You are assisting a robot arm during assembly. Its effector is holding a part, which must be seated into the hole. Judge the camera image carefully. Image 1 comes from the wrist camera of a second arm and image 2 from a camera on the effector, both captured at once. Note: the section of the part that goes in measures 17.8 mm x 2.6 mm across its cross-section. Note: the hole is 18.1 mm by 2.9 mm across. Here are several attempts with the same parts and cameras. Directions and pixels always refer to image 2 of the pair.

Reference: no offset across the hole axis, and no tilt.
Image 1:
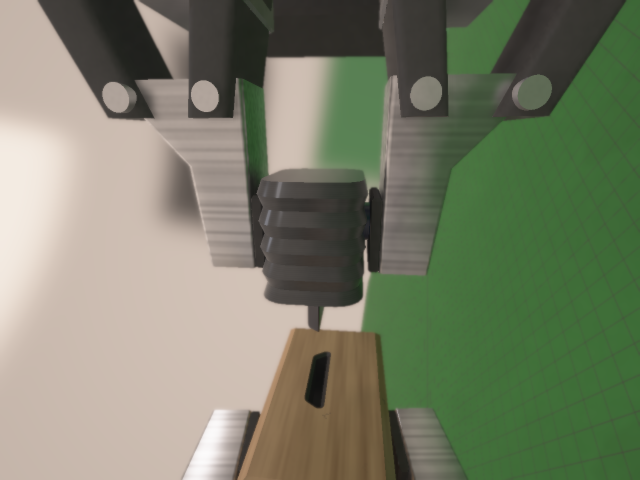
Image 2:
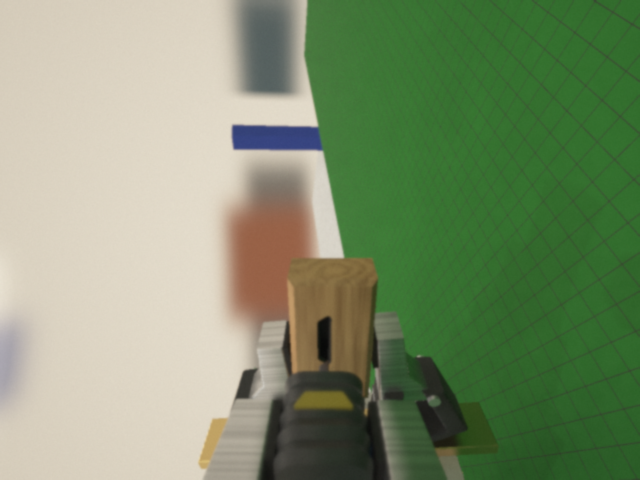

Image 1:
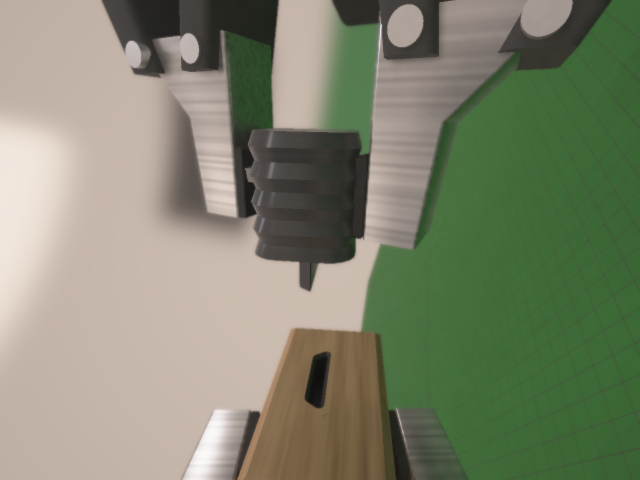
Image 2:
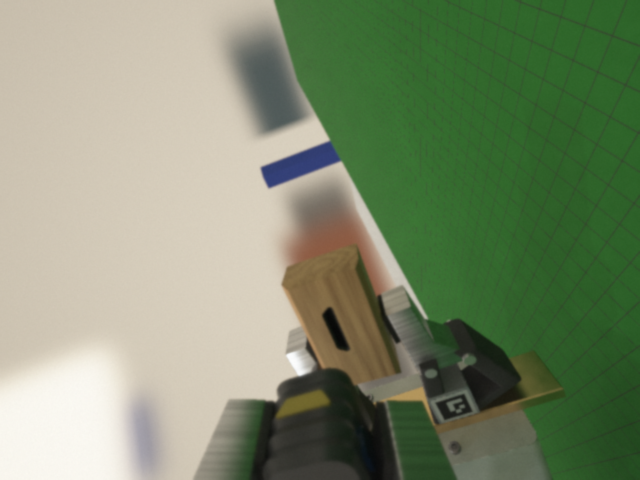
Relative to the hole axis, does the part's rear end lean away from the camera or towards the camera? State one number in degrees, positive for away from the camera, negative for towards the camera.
1.5

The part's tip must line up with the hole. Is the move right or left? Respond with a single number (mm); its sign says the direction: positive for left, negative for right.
-2.6

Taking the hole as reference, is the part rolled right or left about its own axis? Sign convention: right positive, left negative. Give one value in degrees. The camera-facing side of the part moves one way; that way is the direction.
-0.1

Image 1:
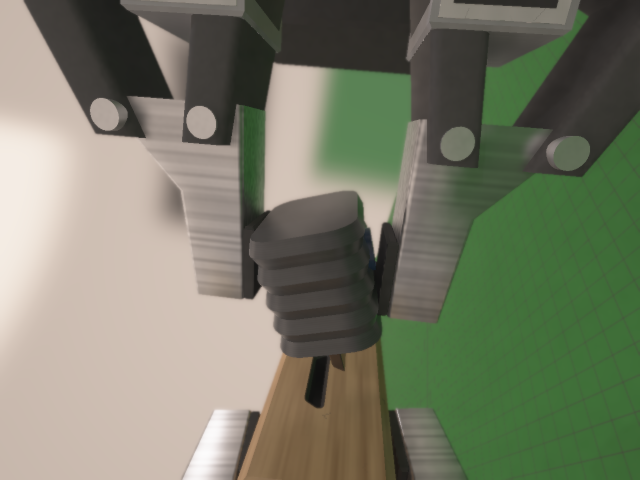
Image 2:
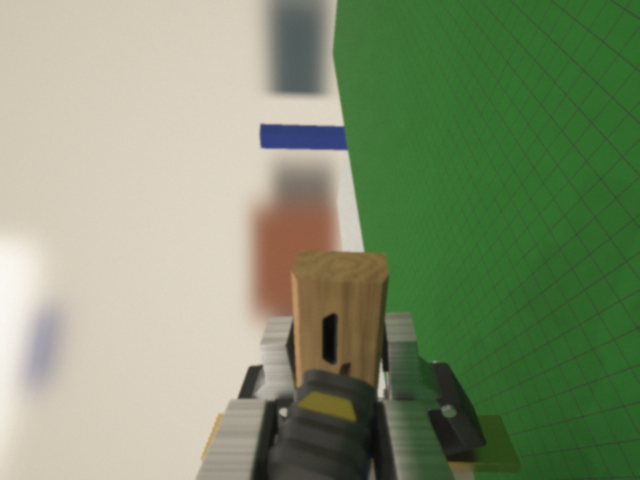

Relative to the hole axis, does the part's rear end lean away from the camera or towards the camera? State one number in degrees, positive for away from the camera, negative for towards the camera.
5.4

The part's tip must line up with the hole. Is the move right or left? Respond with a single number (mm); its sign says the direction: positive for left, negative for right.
5.5

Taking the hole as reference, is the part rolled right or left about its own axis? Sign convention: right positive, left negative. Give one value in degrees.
0.0

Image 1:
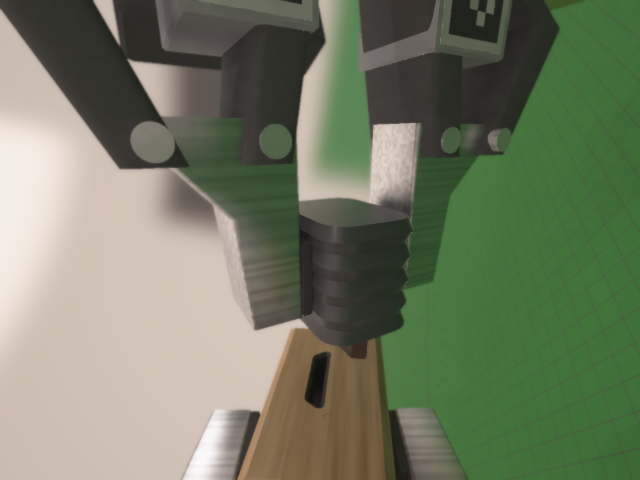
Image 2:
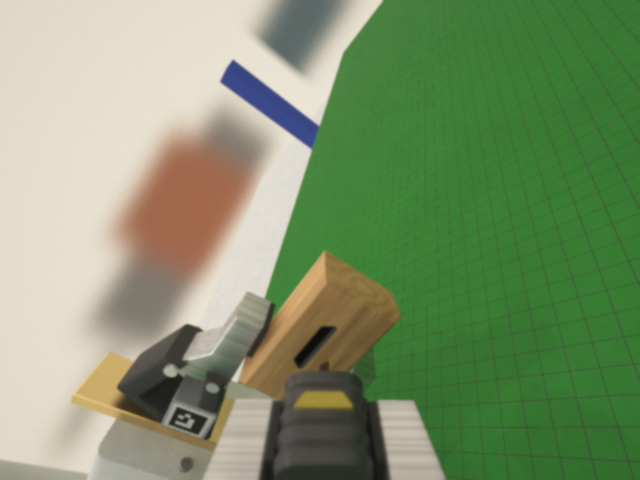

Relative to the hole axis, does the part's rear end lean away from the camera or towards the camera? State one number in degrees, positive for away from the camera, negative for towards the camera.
0.0

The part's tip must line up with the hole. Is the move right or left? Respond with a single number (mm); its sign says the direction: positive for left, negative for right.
3.5

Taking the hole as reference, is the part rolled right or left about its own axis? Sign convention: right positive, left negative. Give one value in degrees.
-34.8

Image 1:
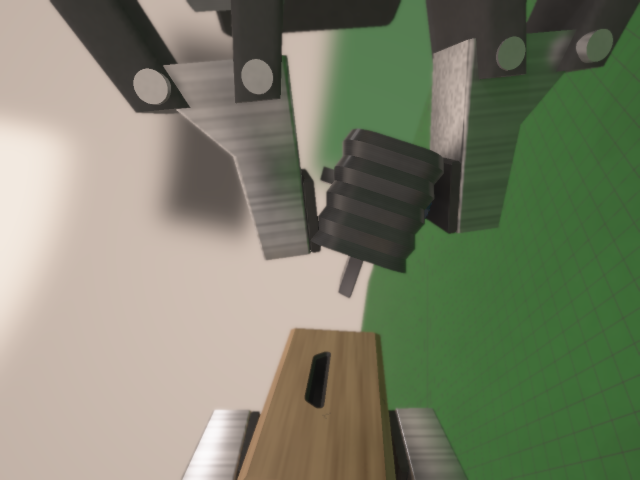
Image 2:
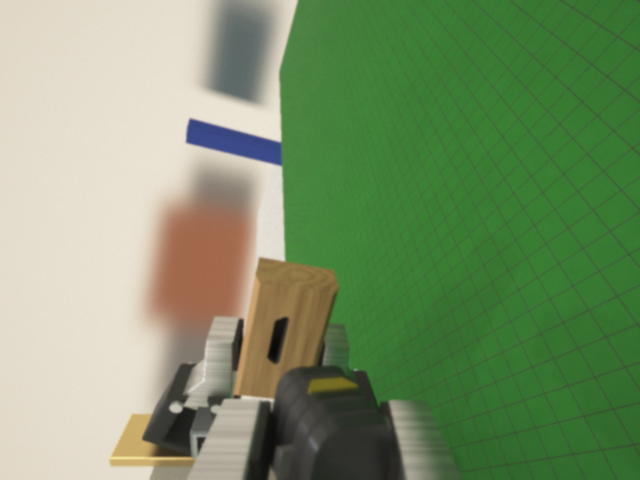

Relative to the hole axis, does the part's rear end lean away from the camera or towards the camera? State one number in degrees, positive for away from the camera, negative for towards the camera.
-10.5

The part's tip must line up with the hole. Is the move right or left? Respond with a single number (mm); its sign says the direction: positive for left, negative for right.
5.7

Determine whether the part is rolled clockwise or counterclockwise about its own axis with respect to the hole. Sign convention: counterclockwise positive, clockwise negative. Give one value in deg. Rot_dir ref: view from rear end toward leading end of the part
-0.9

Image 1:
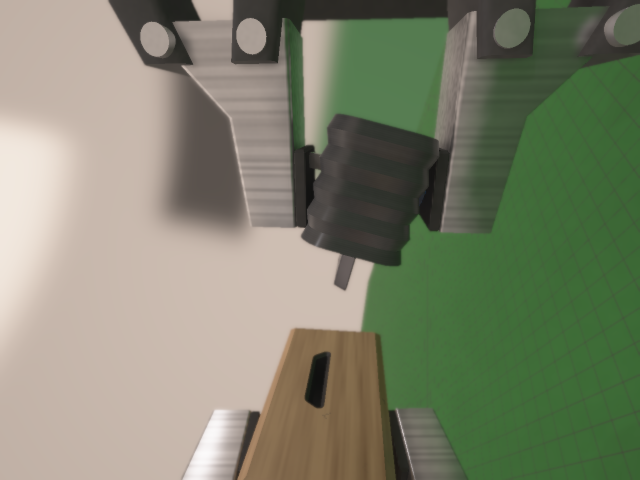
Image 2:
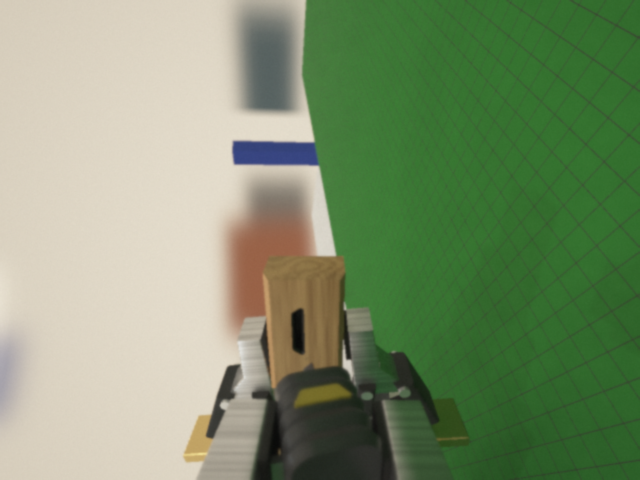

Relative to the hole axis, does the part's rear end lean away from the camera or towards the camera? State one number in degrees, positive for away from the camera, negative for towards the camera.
-4.3

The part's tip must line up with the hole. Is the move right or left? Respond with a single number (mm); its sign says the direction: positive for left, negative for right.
4.8

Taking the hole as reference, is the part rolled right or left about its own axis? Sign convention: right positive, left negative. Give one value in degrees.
0.0
